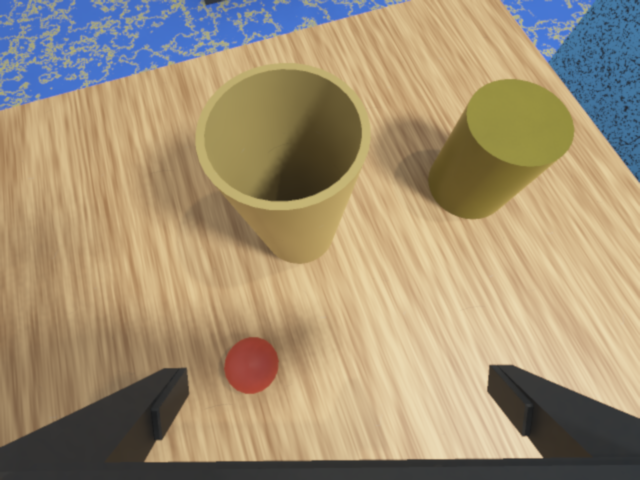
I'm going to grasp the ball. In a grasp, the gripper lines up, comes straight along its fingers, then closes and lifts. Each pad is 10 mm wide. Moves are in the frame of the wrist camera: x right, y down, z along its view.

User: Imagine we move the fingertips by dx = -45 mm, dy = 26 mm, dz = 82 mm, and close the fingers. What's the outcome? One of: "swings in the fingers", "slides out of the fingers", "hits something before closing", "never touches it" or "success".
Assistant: success

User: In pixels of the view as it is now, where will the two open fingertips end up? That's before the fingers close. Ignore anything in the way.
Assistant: (165, 367) and (340, 365)

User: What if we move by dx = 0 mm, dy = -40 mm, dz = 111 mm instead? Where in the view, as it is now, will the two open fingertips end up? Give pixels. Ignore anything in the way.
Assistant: (252, 251) and (405, 250)

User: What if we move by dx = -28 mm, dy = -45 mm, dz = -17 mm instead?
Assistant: (70, 251) and (421, 248)

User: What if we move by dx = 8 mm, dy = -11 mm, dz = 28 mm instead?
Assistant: (233, 326) and (474, 323)

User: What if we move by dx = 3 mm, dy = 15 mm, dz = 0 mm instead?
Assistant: (197, 425) and (496, 422)

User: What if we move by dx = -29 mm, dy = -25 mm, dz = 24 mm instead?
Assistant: (141, 296) and (389, 293)

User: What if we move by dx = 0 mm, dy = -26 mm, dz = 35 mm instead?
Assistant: (219, 290) and (448, 287)

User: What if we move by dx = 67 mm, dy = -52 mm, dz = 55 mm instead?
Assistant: (364, 232) and (566, 230)
